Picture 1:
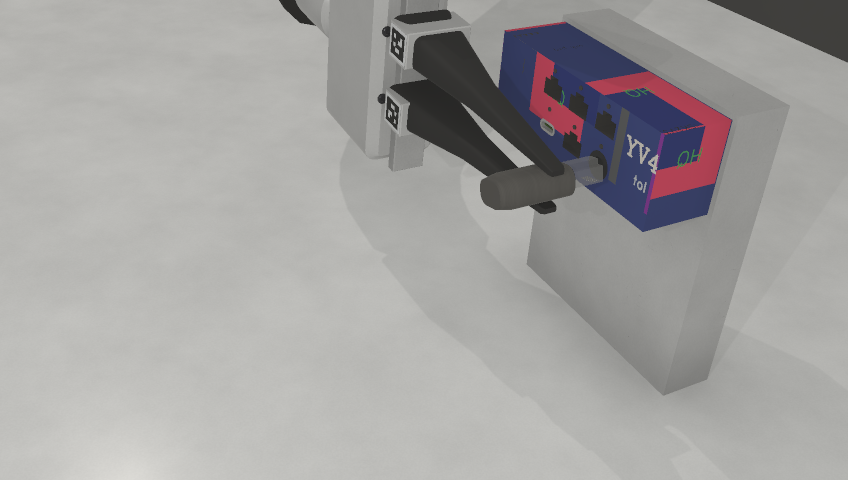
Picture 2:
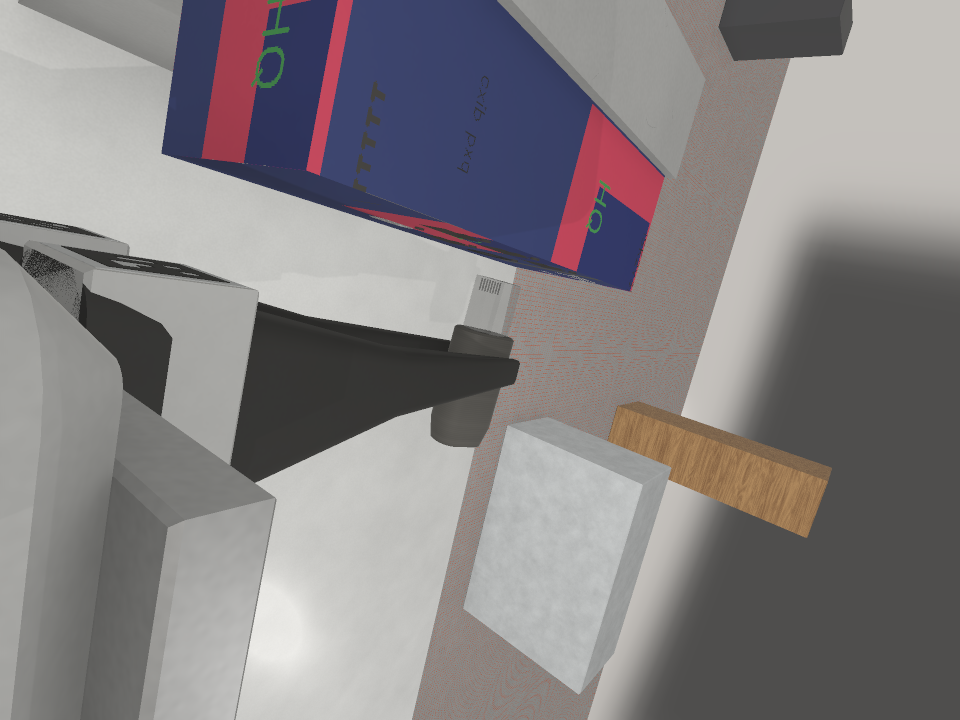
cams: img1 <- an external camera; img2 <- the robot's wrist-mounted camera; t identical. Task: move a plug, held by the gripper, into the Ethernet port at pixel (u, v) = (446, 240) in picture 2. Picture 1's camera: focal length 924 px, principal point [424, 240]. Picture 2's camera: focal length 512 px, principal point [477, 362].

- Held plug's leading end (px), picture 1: [594, 170]
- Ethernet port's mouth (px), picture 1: [571, 145]
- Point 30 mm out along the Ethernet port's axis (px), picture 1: [511, 158]
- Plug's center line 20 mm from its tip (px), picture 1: [552, 179]
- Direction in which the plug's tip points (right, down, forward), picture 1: [0.89, -0.22, 0.40]
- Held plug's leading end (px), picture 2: [499, 280]
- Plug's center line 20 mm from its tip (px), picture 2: [480, 348]
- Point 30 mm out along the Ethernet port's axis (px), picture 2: [418, 357]
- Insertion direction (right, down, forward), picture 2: [0.24, -0.96, -0.15]
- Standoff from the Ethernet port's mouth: 6.1 mm
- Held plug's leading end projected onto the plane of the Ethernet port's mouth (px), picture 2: [504, 259]
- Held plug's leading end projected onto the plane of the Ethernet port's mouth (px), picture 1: [606, 167]
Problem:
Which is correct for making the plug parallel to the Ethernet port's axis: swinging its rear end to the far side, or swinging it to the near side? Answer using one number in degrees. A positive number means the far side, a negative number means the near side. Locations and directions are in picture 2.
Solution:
0
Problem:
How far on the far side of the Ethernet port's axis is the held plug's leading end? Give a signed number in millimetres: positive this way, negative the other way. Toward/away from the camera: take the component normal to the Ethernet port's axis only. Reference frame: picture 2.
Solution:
17.3
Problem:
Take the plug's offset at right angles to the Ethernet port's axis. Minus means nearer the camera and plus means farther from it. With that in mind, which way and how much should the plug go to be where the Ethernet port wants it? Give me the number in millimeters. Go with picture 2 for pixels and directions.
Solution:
-17.3 mm
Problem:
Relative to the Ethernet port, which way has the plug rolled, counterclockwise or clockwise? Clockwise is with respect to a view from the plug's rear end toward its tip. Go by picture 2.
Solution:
Counterclockwise
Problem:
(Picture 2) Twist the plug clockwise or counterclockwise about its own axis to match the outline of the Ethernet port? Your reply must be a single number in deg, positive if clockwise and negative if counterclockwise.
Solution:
15
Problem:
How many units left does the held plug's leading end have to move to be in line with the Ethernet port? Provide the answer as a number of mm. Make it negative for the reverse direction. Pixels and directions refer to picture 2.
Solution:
16.1
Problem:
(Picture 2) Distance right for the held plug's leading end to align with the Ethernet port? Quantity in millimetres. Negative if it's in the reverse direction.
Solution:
-16.1
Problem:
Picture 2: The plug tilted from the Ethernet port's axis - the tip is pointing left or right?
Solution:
Right
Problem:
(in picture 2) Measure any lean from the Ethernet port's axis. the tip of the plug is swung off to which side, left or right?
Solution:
right
